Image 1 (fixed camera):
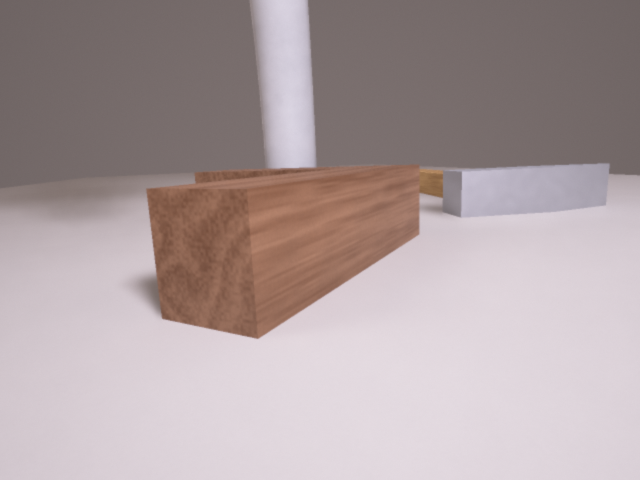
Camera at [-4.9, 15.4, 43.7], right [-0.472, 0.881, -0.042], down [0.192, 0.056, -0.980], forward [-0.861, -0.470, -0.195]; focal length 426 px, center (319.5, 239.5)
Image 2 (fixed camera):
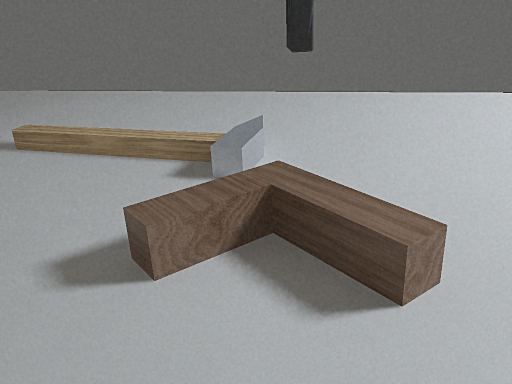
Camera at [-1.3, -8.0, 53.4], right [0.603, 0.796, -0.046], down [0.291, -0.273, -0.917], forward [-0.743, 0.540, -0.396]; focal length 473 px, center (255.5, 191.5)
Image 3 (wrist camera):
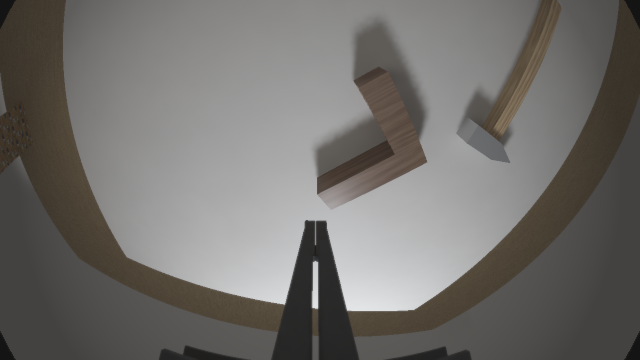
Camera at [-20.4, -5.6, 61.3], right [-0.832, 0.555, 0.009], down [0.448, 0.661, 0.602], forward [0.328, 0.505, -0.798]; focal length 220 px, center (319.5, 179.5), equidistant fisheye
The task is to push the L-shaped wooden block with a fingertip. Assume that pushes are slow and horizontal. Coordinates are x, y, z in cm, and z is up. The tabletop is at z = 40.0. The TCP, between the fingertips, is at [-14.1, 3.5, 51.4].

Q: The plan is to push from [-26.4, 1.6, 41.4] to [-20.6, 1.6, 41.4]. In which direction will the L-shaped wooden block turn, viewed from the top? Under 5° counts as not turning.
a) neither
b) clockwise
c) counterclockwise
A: c
